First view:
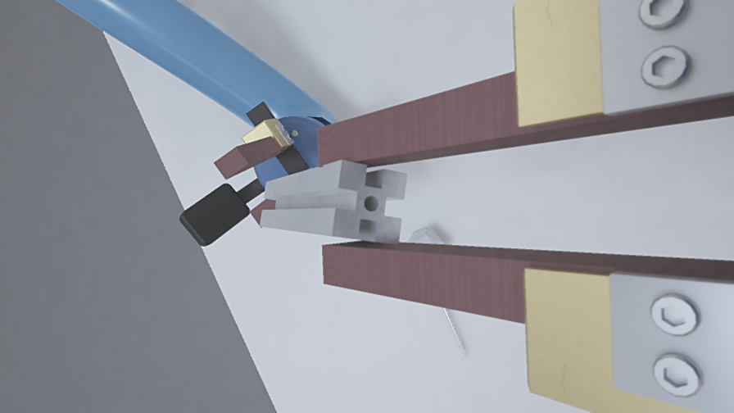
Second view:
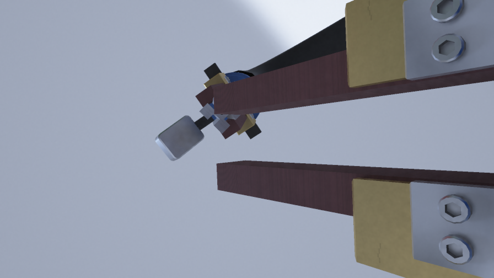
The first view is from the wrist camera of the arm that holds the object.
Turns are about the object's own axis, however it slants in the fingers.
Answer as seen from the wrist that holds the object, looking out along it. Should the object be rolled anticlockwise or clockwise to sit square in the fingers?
anticlockwise
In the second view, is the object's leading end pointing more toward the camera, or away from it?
toward
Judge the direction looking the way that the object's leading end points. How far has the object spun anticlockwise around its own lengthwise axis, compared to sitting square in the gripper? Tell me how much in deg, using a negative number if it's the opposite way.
-11
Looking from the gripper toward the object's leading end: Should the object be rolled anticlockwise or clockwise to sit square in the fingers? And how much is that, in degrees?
11° anticlockwise
